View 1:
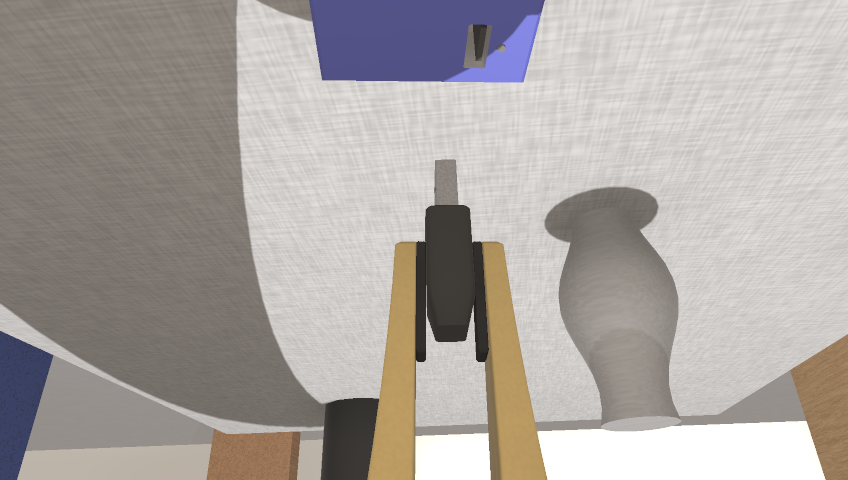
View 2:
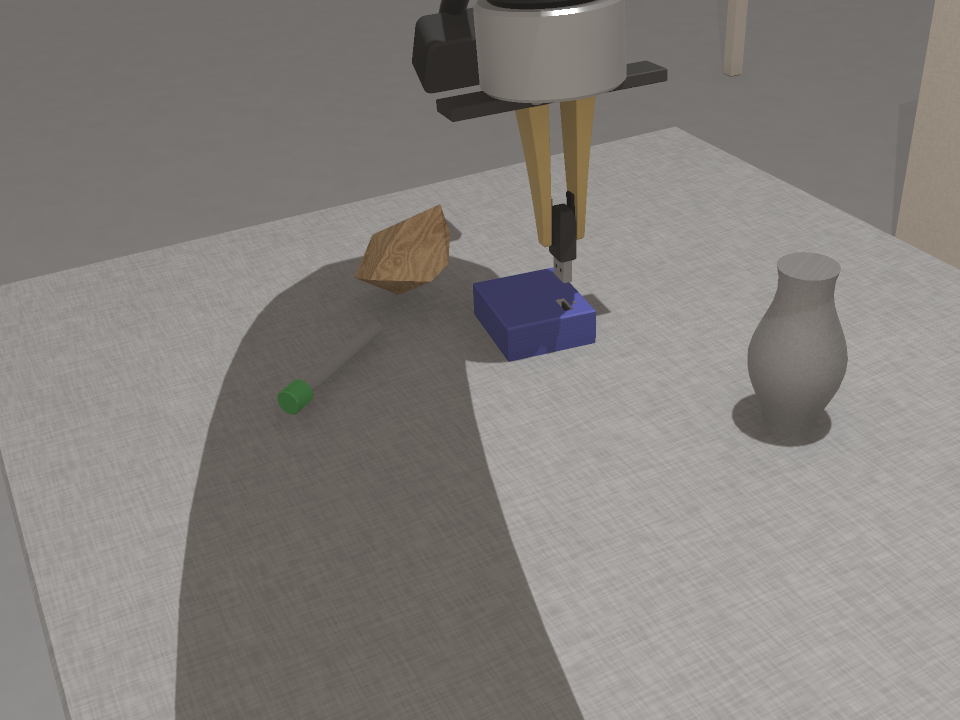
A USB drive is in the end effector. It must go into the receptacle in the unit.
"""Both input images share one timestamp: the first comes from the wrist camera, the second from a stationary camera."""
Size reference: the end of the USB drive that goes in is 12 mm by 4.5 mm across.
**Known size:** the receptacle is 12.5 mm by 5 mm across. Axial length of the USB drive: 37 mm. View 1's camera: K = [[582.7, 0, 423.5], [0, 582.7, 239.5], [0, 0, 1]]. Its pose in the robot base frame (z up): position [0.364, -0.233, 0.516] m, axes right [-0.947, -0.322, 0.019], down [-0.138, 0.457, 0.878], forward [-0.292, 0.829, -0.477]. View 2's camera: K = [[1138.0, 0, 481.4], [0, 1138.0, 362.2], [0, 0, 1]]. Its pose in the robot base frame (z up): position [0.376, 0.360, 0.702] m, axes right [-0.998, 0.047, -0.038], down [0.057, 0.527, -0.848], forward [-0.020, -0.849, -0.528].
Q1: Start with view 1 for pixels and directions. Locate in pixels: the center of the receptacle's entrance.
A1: (477, 47)
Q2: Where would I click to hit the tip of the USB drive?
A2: (444, 175)
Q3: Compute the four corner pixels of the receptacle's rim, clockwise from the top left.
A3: (469, 24), (492, 24), (484, 68), (463, 68)
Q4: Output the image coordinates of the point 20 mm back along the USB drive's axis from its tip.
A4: (448, 255)
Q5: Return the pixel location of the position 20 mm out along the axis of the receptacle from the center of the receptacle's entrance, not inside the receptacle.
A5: (483, 117)
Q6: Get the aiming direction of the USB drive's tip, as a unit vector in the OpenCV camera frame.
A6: [-0.02, -0.88, 0.48]
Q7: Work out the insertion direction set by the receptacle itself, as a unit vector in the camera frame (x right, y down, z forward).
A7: [-0.02, -0.88, 0.48]
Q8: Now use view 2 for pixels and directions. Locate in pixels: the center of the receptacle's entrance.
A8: (564, 304)
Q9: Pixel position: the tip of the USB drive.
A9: (562, 277)
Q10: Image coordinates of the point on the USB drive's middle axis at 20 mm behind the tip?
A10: (562, 240)
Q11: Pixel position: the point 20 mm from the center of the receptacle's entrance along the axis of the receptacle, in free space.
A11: (564, 269)
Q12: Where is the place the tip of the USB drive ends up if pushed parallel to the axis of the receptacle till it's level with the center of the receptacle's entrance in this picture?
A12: (562, 320)
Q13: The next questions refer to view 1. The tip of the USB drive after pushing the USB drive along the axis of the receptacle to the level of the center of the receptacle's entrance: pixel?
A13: (441, 93)
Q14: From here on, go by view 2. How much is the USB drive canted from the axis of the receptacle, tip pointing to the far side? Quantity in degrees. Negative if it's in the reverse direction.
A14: 0
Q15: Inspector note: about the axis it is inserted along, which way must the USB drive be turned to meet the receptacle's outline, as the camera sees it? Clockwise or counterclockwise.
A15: clockwise
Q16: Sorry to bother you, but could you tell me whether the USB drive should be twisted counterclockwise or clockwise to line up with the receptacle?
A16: Clockwise
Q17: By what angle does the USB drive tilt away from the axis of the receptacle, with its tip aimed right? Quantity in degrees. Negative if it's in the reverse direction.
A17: 0
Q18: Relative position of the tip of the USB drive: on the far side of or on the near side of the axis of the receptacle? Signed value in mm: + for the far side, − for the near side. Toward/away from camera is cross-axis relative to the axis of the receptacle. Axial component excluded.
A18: -16.2
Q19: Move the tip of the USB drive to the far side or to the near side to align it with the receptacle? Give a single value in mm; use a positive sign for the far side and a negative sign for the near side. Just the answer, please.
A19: 16.2
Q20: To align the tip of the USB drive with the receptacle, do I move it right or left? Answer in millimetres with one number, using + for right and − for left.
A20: 0.9
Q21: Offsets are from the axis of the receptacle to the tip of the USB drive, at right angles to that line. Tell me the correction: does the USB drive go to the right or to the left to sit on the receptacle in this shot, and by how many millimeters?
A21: To the right, 0.9 millimeters
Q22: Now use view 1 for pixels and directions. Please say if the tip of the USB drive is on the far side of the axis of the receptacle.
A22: yes
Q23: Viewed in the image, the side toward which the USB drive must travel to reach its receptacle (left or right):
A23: Right
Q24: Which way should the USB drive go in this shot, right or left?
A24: It should go right.
